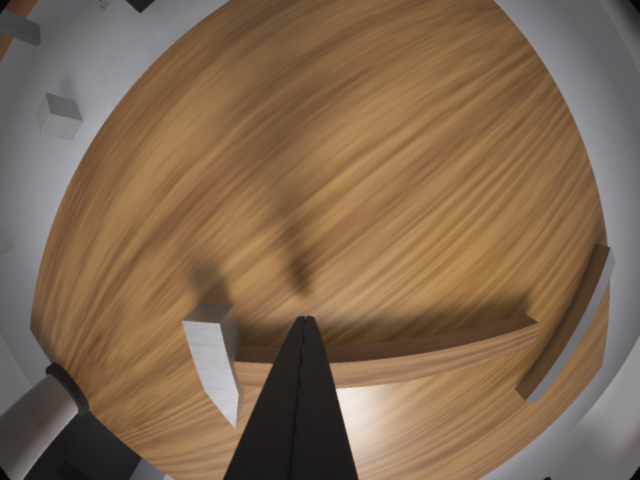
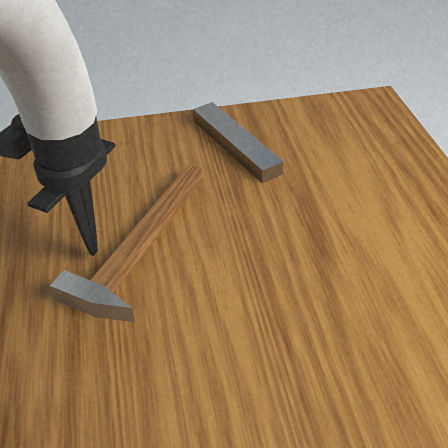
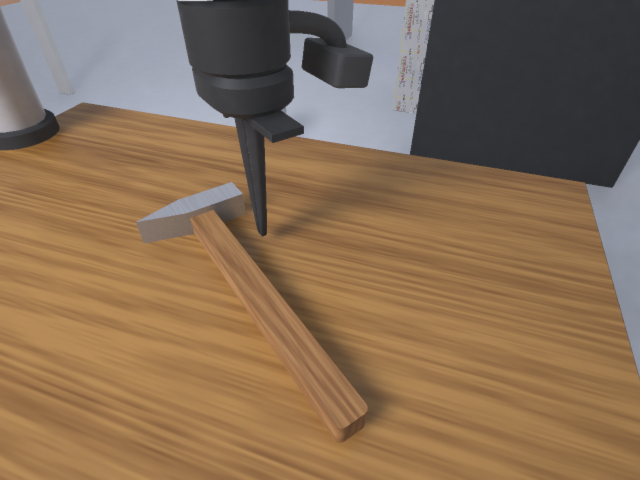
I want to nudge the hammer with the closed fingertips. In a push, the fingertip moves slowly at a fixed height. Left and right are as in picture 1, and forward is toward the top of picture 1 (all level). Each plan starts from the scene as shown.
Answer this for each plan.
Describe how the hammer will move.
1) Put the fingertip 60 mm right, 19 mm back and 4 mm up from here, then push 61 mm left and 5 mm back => It slides along with almost no turn.
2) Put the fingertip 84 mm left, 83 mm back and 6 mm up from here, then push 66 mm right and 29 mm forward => It slides, and turns counterclockwise by about 45° (seen from above).
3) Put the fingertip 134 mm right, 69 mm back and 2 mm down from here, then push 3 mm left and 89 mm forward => It slides, and turns counterclockwise by about 20° (seen from above).
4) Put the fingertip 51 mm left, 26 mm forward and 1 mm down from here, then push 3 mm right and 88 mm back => It slides, and turns counterclockwise by about 15° (seen from above).
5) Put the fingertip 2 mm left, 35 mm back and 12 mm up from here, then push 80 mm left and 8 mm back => It slides along with almost no turn.
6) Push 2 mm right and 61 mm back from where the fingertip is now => It slides, and turns clockwise by about 30° (seen from above).
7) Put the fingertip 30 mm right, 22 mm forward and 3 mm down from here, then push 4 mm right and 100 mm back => It slides, and turns clockwise by about 35° (seen from above).
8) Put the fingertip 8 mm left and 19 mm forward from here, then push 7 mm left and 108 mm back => It slides, and turns clockwise by about 55° (seen from above).
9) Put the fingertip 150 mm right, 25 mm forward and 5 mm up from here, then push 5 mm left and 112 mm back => It slides, and turns clockwise by about 20° (seen from above).
